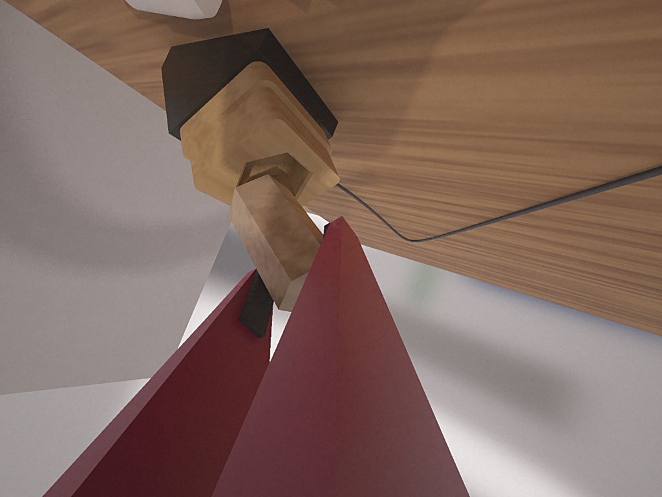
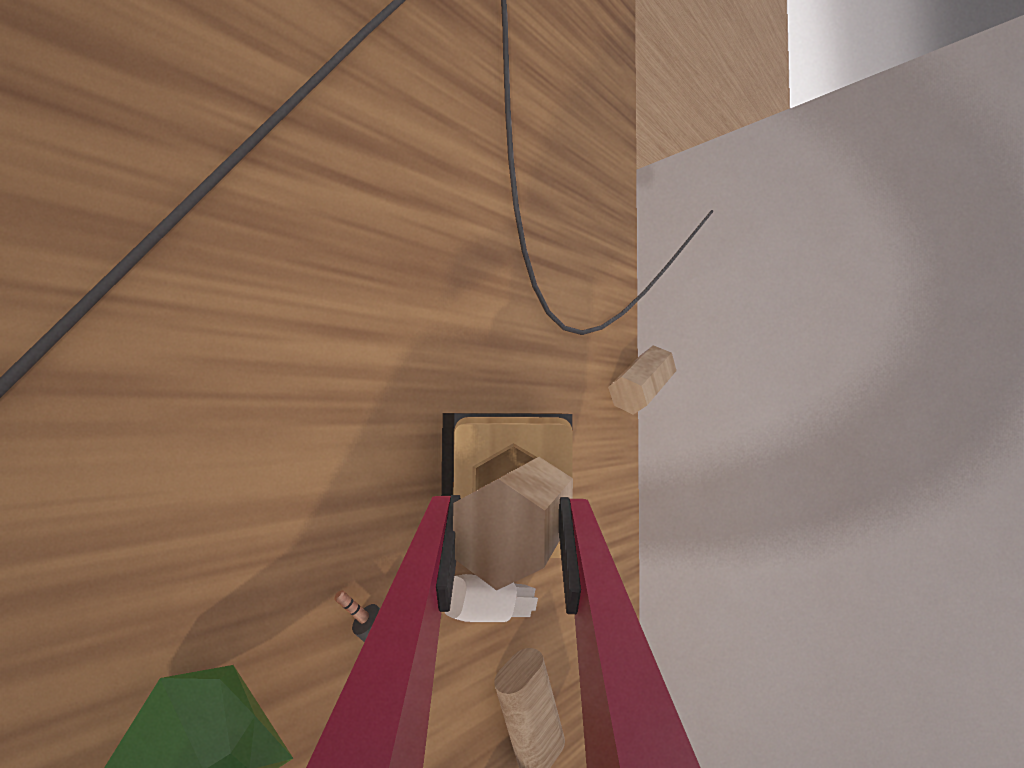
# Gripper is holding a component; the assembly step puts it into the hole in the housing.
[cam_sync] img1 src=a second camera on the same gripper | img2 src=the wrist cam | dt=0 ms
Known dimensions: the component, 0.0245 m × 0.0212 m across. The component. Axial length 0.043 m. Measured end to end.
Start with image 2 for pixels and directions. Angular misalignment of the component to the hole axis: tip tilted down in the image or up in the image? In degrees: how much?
up, 1°
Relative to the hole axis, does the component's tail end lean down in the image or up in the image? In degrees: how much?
down, 1°
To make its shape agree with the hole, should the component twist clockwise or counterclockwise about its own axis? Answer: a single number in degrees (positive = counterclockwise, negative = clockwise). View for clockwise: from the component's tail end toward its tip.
1
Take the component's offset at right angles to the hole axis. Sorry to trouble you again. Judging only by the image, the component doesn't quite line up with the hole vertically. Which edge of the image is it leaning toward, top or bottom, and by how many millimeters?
Bottom, 0.9 mm
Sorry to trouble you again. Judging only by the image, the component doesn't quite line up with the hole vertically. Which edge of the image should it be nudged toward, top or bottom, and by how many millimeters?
Top, 0.9 mm
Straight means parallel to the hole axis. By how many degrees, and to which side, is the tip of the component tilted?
16° to the right
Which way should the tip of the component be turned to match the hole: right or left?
Left
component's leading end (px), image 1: x=259, y=202
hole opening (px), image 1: x=274, y=183
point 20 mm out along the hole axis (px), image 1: x=287, y=226
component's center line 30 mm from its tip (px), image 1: x=296, y=259
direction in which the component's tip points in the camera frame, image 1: [-0.51, -0.68, 0.52]
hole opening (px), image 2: x=513, y=490
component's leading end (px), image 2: x=538, y=496
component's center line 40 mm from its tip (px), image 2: x=501, y=531
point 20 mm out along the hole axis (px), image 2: x=513, y=503
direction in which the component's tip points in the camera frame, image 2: [0.27, 0.04, 0.96]
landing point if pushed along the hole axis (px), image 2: x=537, y=493
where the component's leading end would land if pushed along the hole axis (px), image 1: x=257, y=193
